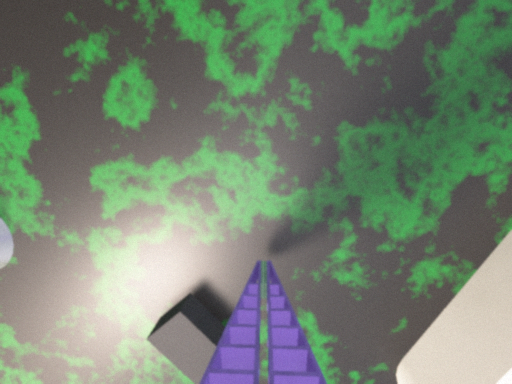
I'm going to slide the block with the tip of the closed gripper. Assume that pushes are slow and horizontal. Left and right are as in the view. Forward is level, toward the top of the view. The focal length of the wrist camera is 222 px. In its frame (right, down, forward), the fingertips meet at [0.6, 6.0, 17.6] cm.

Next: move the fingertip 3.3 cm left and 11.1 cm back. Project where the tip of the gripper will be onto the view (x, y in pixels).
[225, 380]

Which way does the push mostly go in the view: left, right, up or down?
down

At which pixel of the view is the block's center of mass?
[198, 342]

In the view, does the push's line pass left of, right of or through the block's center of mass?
Right of it

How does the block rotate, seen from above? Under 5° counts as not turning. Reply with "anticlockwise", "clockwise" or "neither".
clockwise
